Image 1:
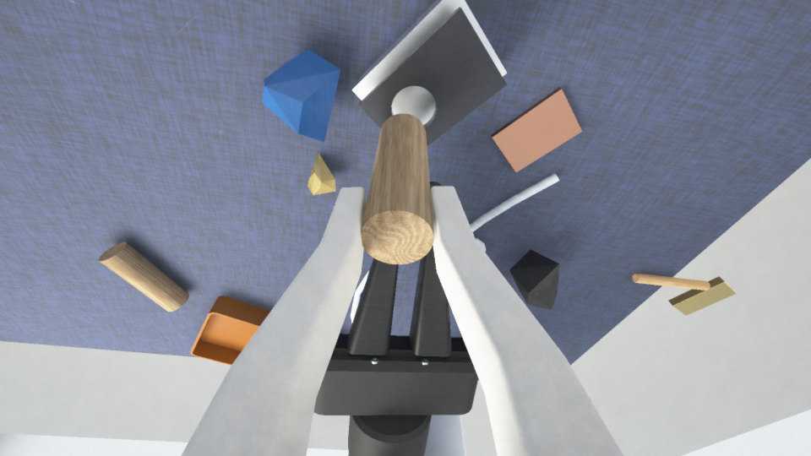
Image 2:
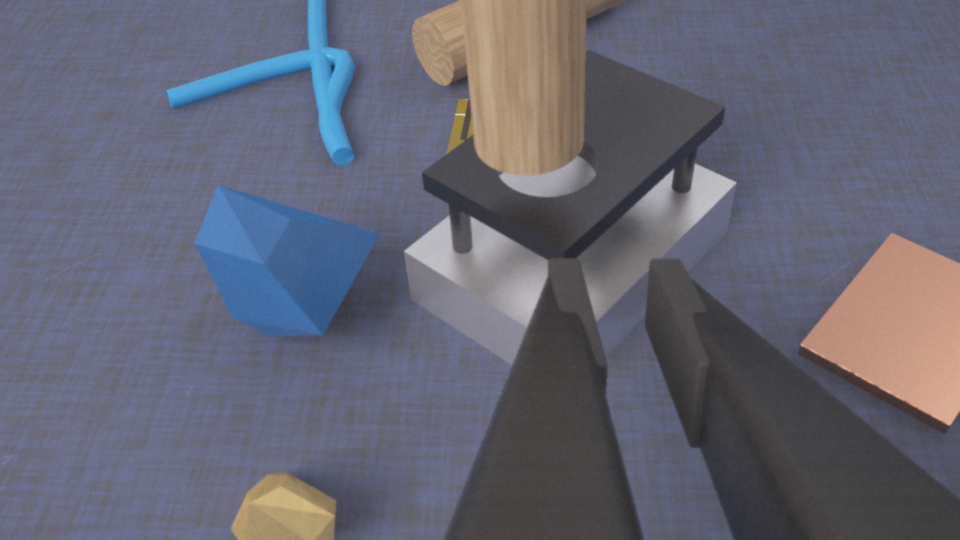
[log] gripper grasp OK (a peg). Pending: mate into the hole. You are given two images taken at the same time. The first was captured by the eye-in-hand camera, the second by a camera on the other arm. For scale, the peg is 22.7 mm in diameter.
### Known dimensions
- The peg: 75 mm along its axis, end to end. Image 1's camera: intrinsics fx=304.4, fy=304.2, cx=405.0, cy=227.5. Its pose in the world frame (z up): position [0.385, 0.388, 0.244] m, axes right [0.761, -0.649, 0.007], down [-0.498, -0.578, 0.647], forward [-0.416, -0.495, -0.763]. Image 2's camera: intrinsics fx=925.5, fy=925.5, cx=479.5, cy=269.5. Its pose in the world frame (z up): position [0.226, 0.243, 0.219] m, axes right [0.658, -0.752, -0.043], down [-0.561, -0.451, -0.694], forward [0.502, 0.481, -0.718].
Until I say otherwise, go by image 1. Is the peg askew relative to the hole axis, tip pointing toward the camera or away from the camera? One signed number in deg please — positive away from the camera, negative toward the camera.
0
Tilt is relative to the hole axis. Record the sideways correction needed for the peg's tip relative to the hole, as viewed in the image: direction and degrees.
Left, 2°
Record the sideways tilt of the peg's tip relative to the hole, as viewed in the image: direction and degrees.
Right, 2°
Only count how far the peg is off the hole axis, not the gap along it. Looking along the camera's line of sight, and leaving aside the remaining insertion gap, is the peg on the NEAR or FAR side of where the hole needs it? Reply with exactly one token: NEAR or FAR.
FAR
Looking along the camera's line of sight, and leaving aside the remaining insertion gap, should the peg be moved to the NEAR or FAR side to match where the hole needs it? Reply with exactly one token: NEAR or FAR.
NEAR
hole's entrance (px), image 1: (413, 109)
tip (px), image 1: (403, 136)
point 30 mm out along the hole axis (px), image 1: (415, 133)
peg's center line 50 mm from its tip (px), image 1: (399, 193)
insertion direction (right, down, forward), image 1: [-0.01, -0.65, 0.76]
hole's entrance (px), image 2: (546, 162)
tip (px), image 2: (528, 139)
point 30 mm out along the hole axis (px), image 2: (548, 46)
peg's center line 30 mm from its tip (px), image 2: (523, 10)
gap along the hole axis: 13.7 mm
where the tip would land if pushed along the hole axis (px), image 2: (529, 189)
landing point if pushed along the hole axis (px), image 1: (403, 125)
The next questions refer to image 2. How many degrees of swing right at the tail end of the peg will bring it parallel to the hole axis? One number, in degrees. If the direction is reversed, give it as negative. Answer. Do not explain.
1
